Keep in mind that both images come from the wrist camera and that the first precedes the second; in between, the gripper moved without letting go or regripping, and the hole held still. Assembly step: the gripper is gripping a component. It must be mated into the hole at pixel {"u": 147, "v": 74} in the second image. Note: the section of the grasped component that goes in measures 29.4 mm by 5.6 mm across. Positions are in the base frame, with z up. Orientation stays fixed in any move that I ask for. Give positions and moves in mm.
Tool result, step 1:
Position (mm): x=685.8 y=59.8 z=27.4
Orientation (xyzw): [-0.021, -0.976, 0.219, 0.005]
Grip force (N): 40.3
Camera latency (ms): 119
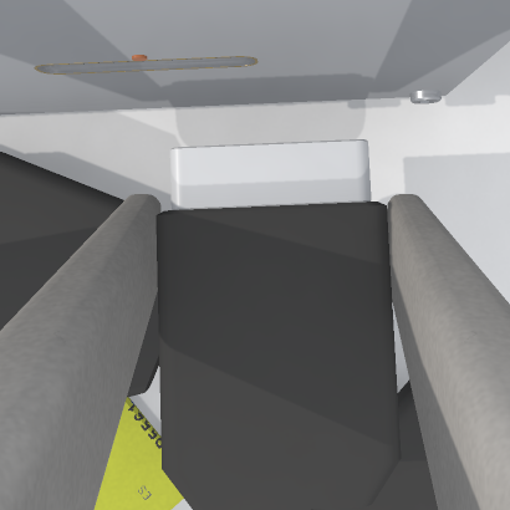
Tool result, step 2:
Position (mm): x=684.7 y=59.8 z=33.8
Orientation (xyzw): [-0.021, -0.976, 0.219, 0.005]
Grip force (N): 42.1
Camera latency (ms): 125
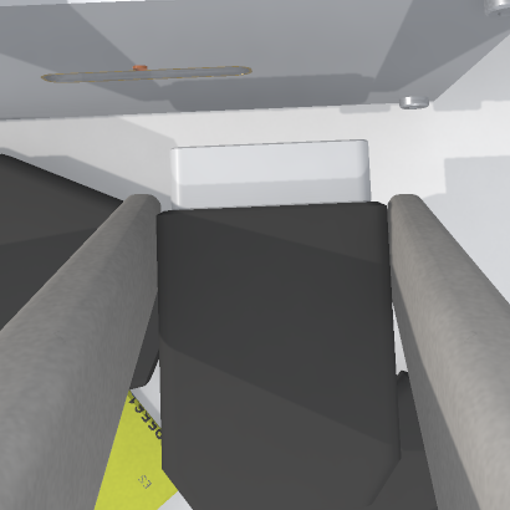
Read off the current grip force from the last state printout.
42.1 N
